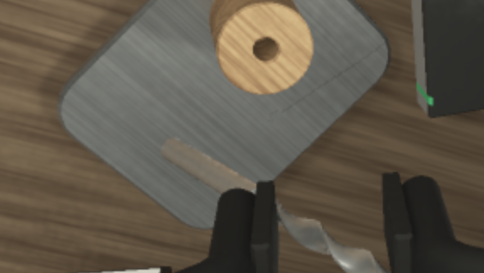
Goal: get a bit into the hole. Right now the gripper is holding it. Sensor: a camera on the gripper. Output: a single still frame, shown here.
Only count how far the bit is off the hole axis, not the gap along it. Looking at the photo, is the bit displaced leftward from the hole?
Yes
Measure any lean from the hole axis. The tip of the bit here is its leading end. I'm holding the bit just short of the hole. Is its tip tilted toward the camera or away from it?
Toward the camera.
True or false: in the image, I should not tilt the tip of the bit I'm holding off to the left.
True
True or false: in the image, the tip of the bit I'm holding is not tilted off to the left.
False
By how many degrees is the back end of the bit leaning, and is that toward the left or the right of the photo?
30°, toward the right.
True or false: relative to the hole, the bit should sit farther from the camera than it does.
False
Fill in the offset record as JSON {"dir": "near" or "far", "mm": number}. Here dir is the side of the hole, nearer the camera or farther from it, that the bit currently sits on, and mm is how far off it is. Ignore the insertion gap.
{"dir": "far", "mm": 4.5}
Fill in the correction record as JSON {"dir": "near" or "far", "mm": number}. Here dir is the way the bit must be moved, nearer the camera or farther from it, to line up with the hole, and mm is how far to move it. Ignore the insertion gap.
{"dir": "near", "mm": 4.5}
